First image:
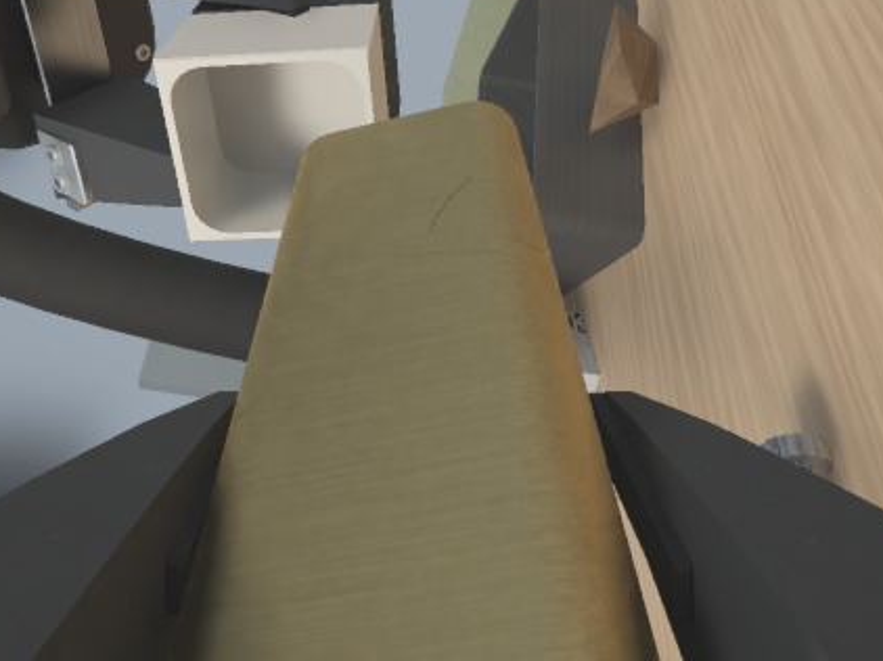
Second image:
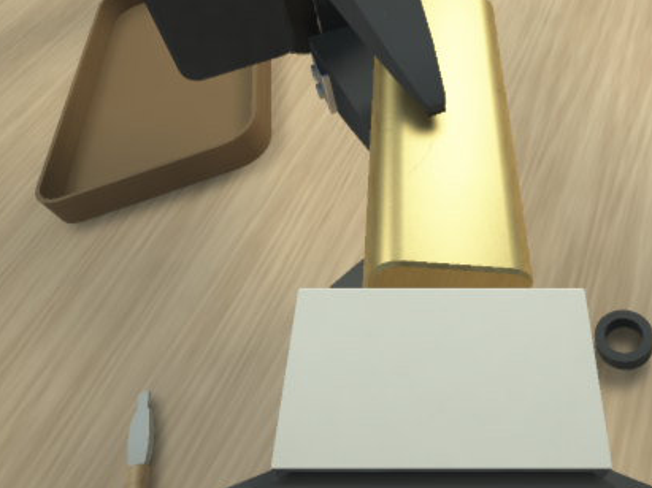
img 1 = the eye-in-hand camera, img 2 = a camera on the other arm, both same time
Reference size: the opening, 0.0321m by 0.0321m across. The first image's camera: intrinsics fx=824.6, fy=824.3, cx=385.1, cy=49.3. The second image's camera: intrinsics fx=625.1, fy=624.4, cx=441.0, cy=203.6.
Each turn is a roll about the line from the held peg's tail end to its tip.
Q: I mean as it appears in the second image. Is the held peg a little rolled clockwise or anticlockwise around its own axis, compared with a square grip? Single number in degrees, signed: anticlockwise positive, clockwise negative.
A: -13.4
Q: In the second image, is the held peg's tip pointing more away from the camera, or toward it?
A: toward
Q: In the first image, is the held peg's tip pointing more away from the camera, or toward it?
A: away
